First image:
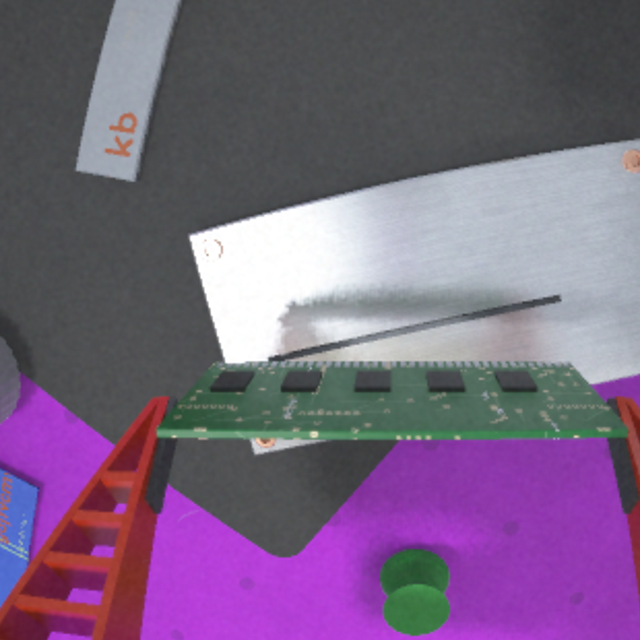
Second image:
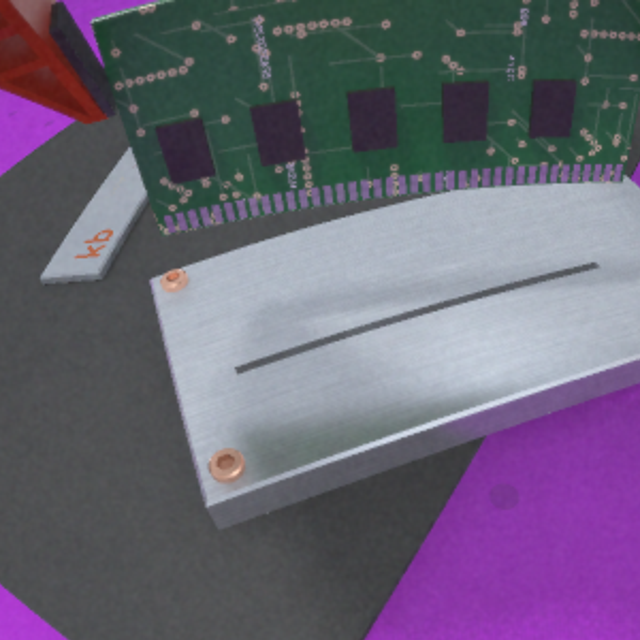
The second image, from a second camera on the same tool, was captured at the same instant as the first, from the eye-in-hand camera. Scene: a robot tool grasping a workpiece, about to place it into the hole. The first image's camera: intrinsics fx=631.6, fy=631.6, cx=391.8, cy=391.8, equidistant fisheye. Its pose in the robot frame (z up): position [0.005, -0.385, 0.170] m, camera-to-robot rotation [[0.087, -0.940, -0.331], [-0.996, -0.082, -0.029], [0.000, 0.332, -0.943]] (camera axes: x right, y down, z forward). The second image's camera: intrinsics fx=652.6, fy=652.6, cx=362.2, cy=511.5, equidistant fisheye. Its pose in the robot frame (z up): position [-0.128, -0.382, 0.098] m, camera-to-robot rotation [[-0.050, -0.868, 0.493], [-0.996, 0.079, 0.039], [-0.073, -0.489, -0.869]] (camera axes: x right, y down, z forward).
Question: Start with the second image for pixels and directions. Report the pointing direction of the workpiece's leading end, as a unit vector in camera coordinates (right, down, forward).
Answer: [0.07, 0.49, 0.87]
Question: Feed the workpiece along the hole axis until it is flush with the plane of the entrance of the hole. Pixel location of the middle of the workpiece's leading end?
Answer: (404, 316)
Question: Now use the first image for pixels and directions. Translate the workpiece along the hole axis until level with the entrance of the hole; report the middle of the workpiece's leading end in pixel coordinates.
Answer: (392, 332)
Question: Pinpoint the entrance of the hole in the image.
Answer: (413, 328)
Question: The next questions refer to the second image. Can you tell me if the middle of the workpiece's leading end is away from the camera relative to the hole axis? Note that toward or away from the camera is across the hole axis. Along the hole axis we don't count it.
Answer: No
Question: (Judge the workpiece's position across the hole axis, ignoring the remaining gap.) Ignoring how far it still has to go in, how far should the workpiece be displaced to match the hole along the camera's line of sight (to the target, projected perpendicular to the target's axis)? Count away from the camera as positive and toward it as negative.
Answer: +2.2 mm
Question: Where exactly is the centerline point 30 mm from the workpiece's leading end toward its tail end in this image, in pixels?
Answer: (391, 24)
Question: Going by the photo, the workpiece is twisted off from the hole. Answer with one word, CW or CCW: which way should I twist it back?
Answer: CCW
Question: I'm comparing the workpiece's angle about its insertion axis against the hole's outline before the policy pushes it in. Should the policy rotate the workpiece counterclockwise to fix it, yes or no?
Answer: Yes.
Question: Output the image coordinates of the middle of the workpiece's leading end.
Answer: (399, 193)
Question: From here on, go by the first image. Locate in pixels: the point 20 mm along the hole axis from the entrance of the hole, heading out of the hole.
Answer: (416, 348)
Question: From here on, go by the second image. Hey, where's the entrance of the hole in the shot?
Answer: (431, 308)
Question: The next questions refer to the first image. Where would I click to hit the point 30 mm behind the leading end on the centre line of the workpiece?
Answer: (392, 414)
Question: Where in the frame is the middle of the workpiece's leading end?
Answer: (392, 364)
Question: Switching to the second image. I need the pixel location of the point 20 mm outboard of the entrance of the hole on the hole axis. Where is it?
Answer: (431, 227)
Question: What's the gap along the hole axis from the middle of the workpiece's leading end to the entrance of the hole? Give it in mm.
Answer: 28.5 mm
